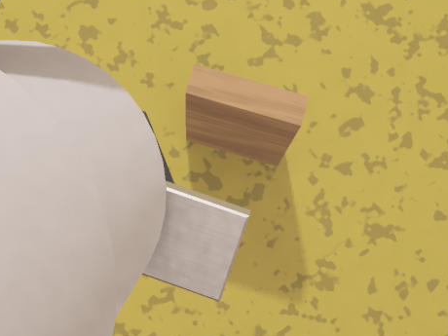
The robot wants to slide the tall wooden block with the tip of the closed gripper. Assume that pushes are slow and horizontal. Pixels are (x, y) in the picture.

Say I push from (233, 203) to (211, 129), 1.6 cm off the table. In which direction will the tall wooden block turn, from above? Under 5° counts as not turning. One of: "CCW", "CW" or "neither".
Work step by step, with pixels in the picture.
In the picture, it goes mostly up.
The center of mass is at (240, 120). Projected to the push's height, it's at (236, 134).
The push's line passes left of the center of mass.
Pushing up, left of the center of mass, turns it clockwise.
Answer: CW
